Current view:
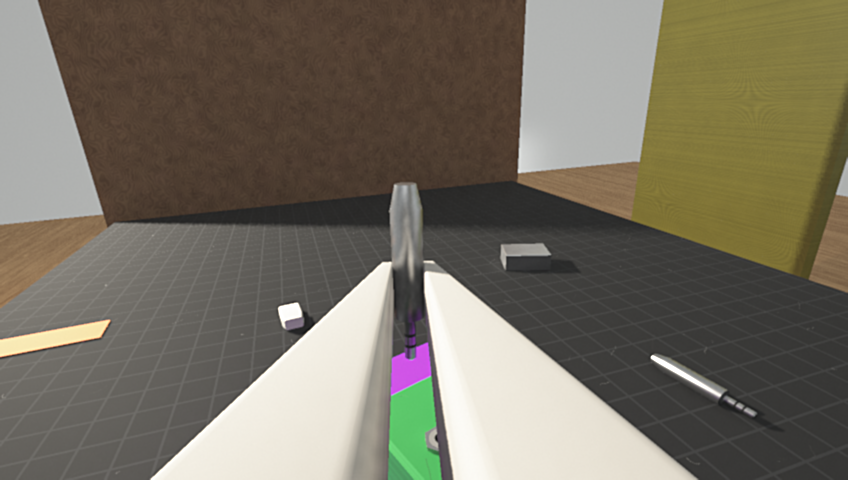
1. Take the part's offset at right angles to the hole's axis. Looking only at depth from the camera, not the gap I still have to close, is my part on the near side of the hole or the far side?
It's on the far side.
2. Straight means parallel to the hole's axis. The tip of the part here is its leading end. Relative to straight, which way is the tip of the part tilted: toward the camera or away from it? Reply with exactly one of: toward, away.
toward
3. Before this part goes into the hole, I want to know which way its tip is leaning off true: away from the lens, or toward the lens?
Toward the lens
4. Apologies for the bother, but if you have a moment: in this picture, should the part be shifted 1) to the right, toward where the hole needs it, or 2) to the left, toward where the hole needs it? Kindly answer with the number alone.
1
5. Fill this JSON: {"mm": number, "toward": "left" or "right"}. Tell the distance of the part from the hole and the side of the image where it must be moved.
{"mm": 8.2, "toward": "right"}
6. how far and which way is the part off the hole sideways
8.2 mm left
